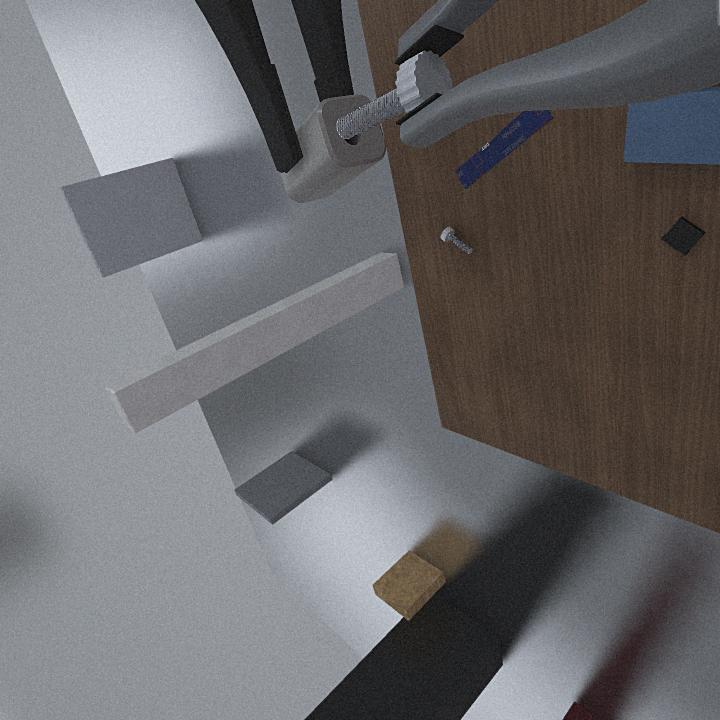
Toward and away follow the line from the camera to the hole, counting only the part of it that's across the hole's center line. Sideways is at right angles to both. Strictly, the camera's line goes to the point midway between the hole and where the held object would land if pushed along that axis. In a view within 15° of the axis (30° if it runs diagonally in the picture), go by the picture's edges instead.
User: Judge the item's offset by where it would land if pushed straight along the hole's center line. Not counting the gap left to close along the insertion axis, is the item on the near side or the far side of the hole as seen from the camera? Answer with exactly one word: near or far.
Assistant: near
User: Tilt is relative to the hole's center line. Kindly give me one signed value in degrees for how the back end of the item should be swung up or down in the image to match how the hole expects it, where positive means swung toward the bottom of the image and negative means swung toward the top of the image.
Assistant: -11°
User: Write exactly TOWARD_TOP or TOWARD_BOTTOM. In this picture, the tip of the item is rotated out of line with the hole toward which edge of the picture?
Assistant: TOWARD_TOP
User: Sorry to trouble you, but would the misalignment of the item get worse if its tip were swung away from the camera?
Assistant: No
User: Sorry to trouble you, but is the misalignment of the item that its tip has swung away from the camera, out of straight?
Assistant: No
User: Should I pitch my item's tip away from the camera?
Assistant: Yes.
